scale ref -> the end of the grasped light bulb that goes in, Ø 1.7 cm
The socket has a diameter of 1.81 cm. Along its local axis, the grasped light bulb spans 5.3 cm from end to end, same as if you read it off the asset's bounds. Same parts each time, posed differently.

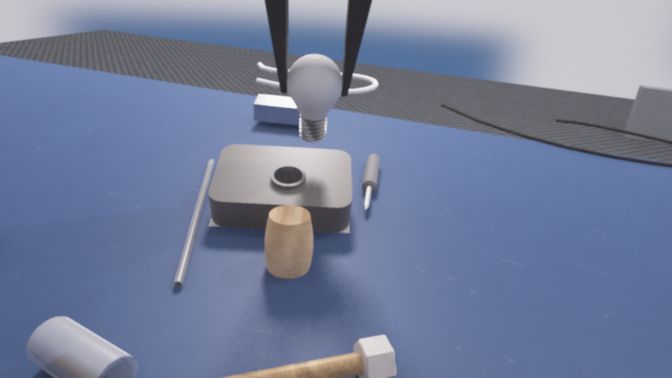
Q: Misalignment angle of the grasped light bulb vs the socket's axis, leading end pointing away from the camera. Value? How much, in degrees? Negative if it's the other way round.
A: 0.1
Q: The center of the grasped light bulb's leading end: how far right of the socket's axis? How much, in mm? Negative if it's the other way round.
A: 14.7
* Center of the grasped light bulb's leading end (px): (312, 135)
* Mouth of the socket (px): (288, 174)

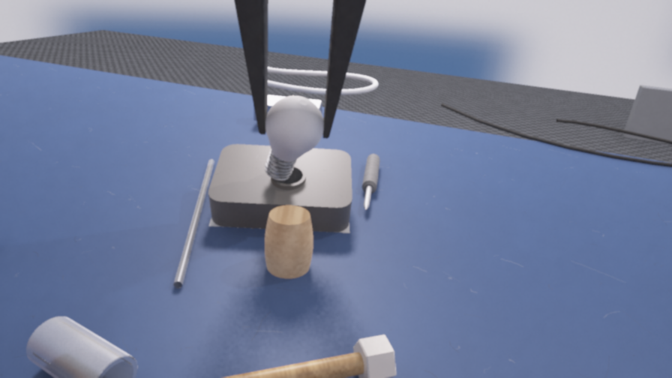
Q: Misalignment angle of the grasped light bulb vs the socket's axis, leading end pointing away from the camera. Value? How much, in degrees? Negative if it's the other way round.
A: 5.4
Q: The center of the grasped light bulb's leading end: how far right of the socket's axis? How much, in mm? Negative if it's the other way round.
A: -6.6
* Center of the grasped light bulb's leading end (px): (277, 171)
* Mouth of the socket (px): (288, 174)

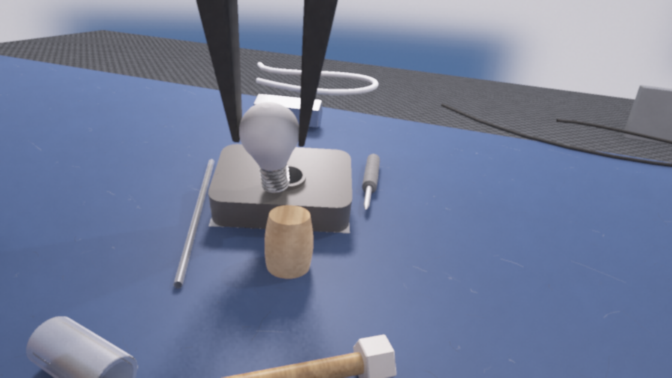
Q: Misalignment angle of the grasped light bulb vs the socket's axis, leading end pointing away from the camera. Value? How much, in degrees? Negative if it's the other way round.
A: -1.5
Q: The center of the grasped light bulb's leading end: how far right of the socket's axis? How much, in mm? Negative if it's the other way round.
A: -7.8
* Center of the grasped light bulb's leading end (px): (275, 184)
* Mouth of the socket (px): (288, 174)

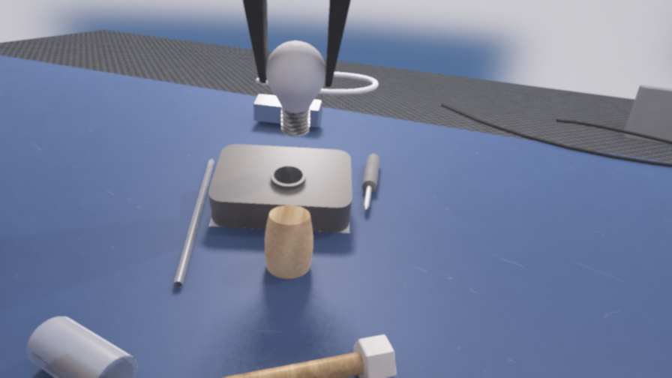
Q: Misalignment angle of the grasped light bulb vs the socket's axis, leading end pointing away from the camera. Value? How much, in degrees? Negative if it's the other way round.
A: -0.4
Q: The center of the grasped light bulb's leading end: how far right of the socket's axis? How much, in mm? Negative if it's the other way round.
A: 4.1
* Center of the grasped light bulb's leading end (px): (295, 129)
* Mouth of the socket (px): (288, 174)

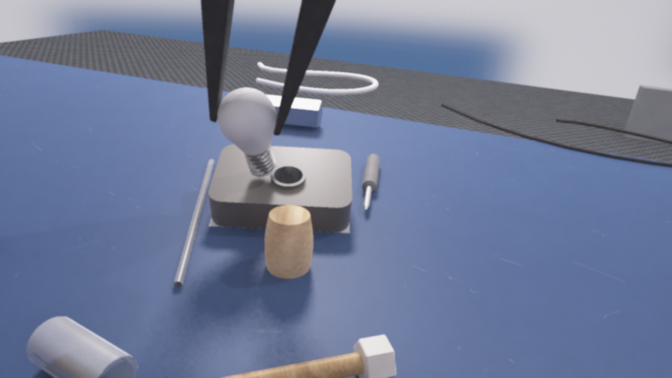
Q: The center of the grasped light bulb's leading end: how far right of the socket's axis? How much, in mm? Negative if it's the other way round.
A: -15.2
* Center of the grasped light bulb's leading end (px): (263, 168)
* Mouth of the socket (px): (288, 174)

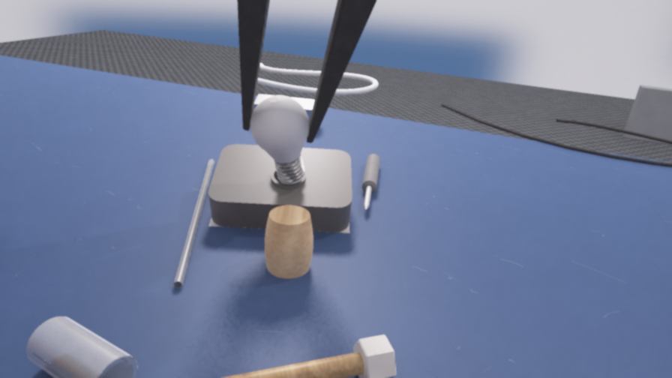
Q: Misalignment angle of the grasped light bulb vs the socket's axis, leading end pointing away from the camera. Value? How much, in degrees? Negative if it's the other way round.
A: 0.0
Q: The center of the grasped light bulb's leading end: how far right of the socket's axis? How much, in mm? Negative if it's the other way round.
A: 2.2
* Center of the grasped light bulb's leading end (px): (291, 176)
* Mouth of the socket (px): (288, 174)

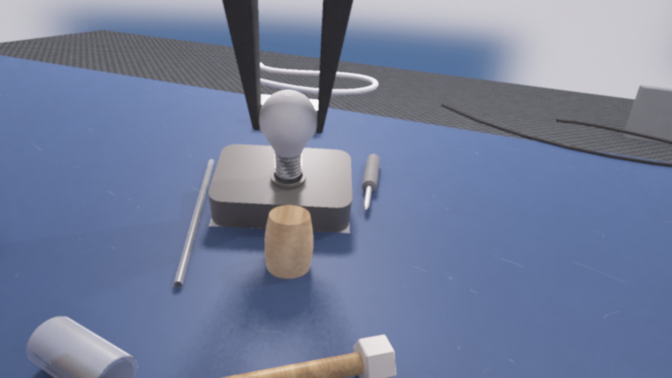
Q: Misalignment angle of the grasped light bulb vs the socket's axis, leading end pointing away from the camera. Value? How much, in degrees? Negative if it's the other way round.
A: 0.0
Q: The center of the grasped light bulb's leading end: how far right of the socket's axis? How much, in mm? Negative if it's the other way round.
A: 0.0
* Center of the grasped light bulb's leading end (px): (288, 171)
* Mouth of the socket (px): (288, 174)
